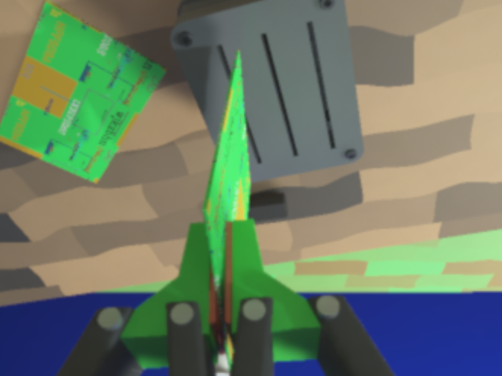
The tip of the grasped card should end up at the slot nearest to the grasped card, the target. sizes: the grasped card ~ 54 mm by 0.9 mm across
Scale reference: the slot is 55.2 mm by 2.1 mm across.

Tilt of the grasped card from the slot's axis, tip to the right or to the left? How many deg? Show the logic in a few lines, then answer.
Tip at [244, 123]
50 mm back along its center line: [232, 206]
If it were straight, that would be at [240, 225]
The difference has a component of 8.1 px to the left
At about 3.47 px/mm, that's 8.1 / 3.47 = 2.3 mm
Its back end leans asin(2.3 / 50) = 3° that way, so its tip points to the right
So: Right, 3°

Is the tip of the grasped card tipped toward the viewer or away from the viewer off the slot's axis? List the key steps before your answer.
If it were straight, the grasped card would be seen about 36° from end-on
It's seen about 28° from end-on
Its back end leans 36 - 28 = 8° toward the viewer, so its tip points away from the viewer
So: Away

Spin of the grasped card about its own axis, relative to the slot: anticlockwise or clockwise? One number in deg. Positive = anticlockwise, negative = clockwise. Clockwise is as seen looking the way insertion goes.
-12
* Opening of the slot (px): [241, 110]
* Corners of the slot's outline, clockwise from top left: [216, 46], [221, 45], [262, 162], [257, 163]
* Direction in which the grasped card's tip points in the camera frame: [0.04, -0.63, 0.78]
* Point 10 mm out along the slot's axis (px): [240, 126]
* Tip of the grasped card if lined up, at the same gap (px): [240, 127]
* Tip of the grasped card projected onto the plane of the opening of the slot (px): [244, 107]
